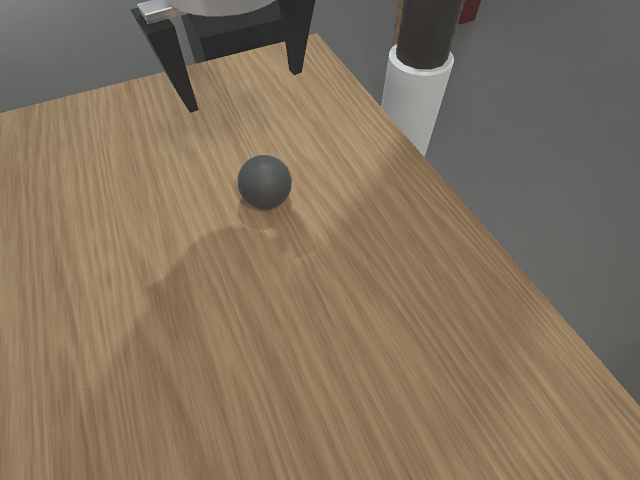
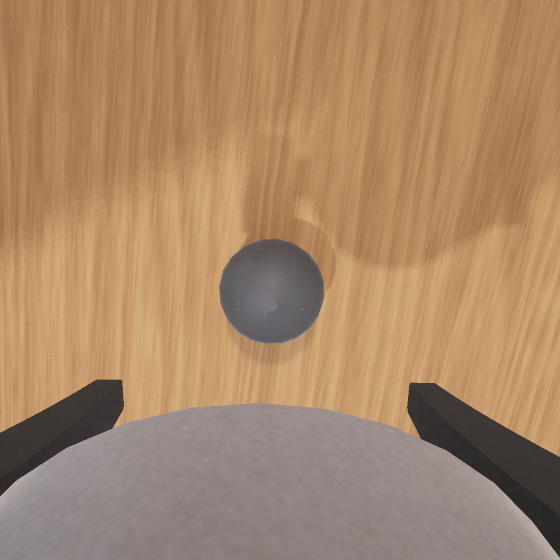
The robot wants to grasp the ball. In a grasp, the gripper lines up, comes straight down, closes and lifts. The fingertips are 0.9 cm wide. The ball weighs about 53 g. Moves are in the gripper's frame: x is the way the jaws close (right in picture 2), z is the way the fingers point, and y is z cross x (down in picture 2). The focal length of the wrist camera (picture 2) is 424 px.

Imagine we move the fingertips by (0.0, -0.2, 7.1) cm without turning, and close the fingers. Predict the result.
The fingers miss it, and close on air.

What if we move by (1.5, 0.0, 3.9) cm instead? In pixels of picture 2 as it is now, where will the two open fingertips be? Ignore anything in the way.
(198, 343) and (415, 346)

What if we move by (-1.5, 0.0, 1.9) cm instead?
(96, 365) and (346, 368)

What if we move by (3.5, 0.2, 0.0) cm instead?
(243, 399) and (524, 402)
